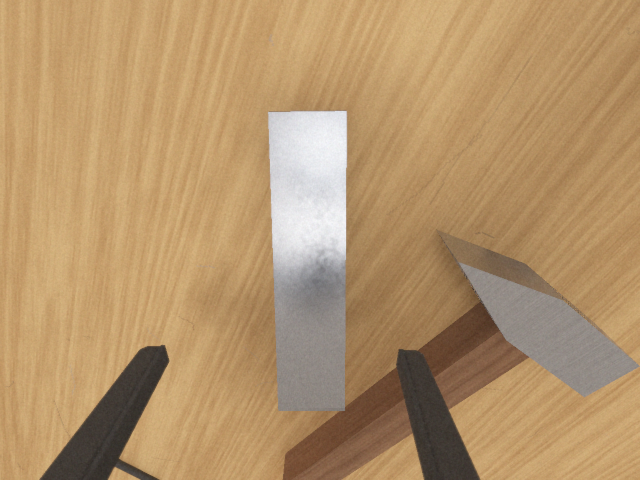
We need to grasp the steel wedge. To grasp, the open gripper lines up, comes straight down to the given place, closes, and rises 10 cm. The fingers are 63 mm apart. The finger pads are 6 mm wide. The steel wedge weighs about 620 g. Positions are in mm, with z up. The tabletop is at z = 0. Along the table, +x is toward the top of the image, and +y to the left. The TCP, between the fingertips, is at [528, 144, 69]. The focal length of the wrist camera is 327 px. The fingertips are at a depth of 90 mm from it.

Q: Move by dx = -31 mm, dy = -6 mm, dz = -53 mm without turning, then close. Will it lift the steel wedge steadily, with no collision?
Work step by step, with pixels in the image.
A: Open fingertips: [243, 311] and [379, 313]
Their height above the table: 16 mm
Way in: clear.
The fingers overlap it by 17 mm from their tips.
Width at the pads: 29 mm
Once gripped, the pads press on it head-on.
Weight: about 620 g
Center of mass: [311, 295], 9 mm horizontally from the middle of where it's gripped
The pads can hold that.
Answer: Yes

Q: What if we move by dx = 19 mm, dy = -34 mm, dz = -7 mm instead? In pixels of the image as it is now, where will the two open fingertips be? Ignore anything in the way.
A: [291, 280] and [527, 284]

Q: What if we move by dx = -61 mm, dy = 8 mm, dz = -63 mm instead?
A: [228, 343] and [346, 345]

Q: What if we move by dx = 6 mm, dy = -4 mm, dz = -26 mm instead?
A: [208, 280] and [394, 283]

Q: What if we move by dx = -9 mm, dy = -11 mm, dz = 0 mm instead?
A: [212, 376] and [430, 379]
